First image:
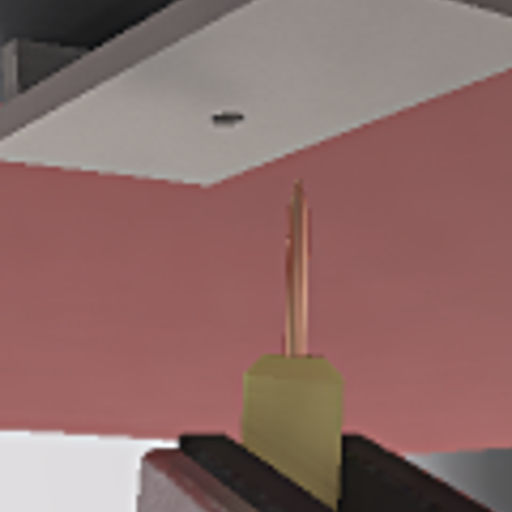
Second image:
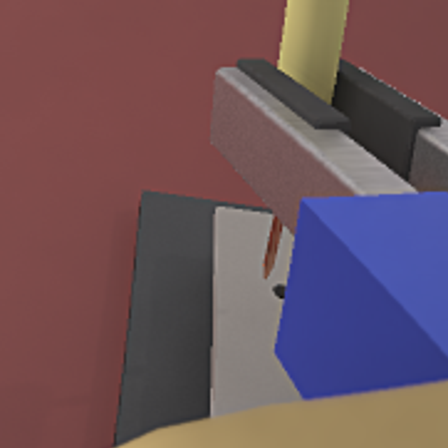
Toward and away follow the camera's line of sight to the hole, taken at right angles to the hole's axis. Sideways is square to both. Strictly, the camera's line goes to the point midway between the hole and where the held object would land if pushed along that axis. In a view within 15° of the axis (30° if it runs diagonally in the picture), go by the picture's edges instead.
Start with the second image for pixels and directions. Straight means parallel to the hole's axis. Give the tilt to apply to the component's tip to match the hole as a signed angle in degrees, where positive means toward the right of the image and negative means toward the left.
-7°
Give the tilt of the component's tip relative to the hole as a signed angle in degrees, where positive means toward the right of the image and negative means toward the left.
+7°
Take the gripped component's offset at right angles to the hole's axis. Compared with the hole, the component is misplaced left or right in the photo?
Left
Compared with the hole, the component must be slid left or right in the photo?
Right
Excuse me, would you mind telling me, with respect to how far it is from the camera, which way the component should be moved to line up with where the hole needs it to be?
Farther from the camera
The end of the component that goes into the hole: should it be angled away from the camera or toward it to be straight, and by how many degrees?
Away from the camera, 11°
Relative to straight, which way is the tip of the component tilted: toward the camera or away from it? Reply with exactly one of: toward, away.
toward
